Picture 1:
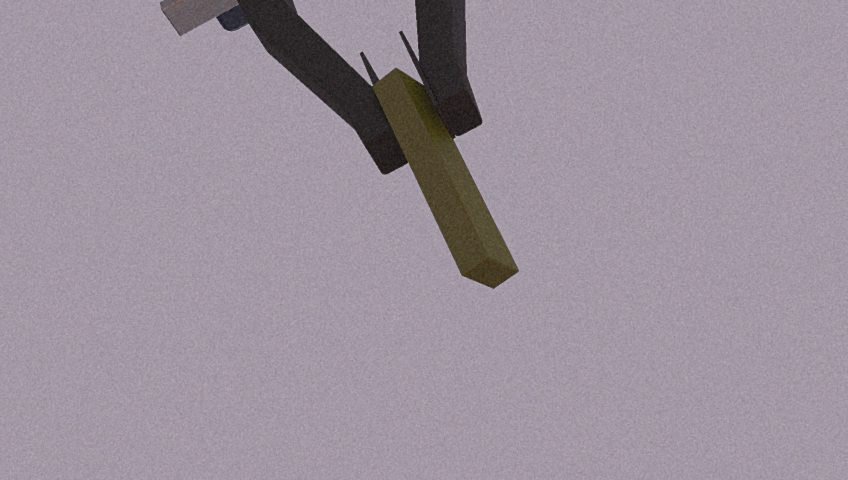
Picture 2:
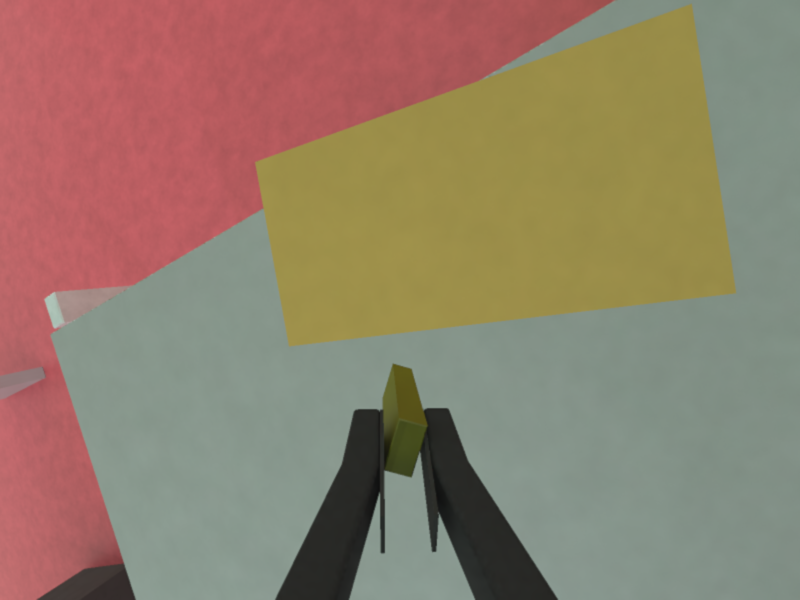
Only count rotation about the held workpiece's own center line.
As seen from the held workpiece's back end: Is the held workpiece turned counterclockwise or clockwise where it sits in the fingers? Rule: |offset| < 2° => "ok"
Clockwise

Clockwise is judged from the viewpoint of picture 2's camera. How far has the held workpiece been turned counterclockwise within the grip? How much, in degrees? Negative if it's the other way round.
-16.7

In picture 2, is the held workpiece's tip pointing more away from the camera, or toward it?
Away
